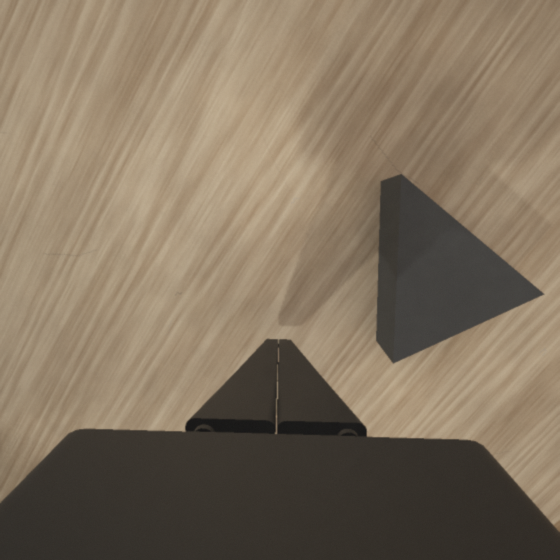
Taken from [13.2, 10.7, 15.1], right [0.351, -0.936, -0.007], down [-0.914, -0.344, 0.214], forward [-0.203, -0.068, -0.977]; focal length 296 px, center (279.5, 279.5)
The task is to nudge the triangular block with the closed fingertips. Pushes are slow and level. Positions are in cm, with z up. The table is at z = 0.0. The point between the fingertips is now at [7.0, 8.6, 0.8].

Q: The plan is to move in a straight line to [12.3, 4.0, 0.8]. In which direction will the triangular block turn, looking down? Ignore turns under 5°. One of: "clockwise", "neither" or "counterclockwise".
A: neither
